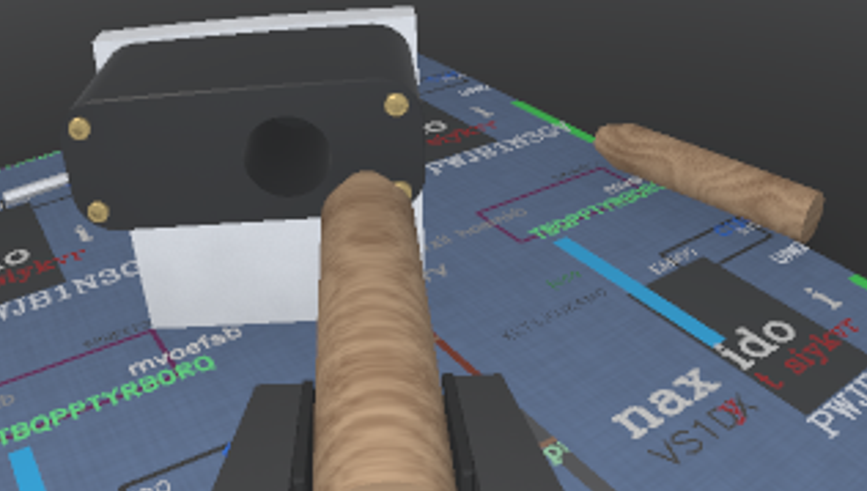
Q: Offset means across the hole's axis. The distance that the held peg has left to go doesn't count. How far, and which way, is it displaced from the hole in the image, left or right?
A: 16.5 mm right

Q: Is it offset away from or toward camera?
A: Away

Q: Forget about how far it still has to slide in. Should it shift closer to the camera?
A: Yes
